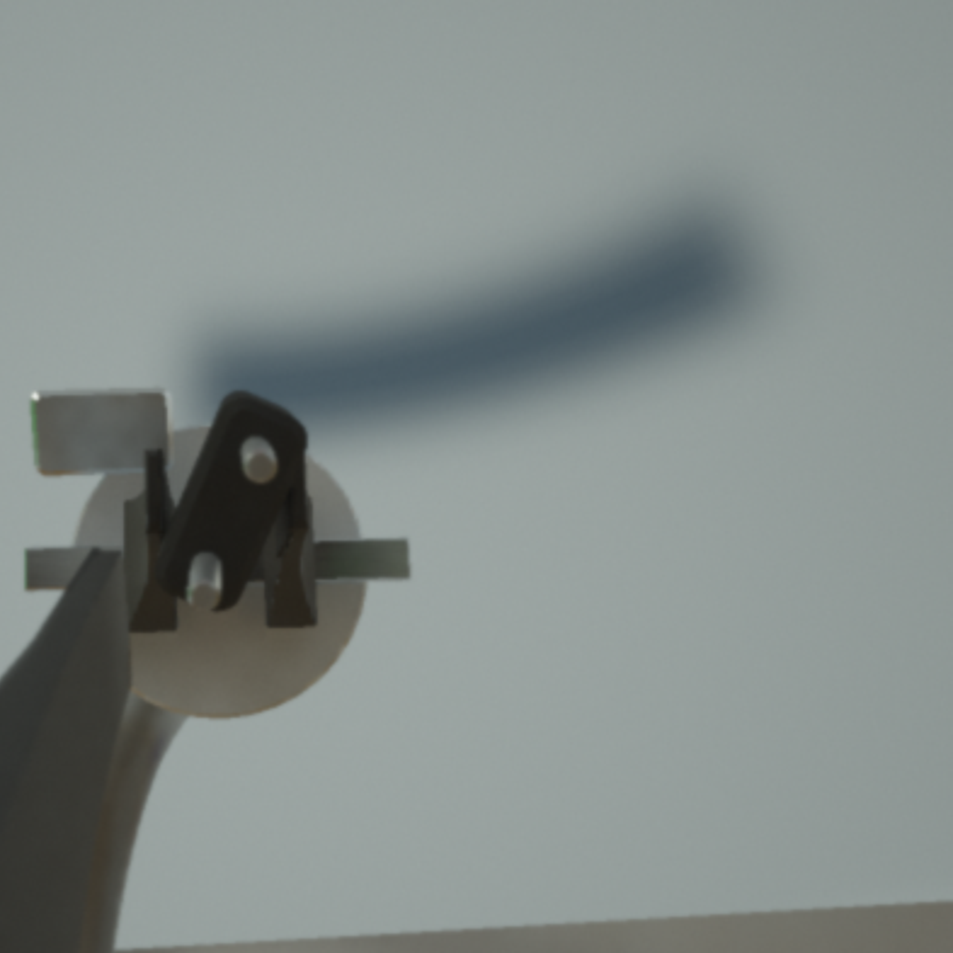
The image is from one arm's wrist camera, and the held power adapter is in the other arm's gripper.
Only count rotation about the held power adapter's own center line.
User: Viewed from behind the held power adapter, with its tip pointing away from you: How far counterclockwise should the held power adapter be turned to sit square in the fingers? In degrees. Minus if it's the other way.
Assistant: -24
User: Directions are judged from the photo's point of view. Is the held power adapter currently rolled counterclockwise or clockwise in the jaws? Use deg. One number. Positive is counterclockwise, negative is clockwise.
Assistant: -24
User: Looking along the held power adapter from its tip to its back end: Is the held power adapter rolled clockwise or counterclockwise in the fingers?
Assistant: Clockwise
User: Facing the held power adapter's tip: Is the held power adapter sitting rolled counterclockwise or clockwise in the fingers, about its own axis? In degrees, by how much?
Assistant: Clockwise, 24°
